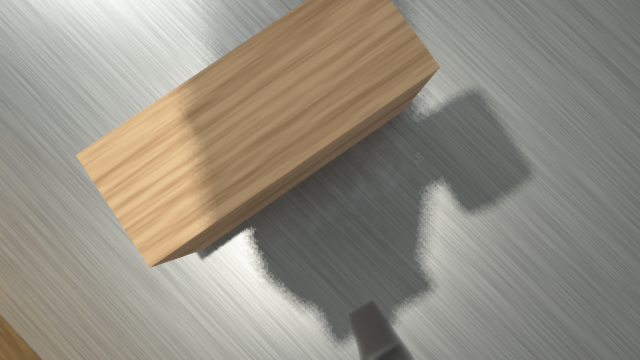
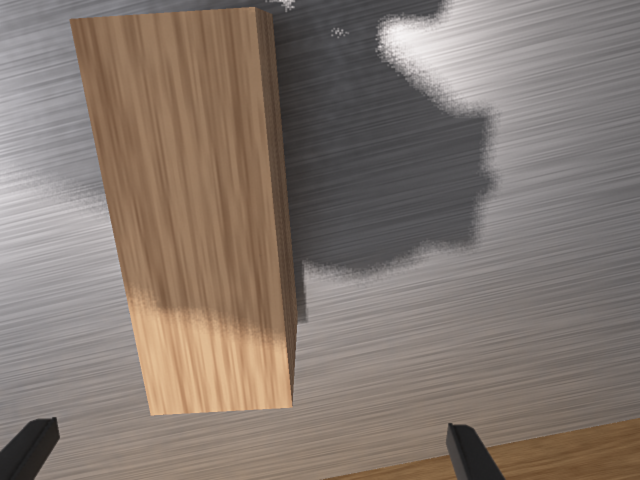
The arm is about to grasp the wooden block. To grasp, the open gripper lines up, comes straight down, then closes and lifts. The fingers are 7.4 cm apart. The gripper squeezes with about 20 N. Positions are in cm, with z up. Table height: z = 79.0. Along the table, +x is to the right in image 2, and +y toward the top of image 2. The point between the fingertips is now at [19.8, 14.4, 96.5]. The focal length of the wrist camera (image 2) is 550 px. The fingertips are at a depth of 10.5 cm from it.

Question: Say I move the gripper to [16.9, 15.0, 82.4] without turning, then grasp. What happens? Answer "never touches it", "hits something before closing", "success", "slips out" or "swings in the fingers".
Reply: success

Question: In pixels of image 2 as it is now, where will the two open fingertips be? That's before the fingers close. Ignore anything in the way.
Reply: [134, 192] and [308, 196]
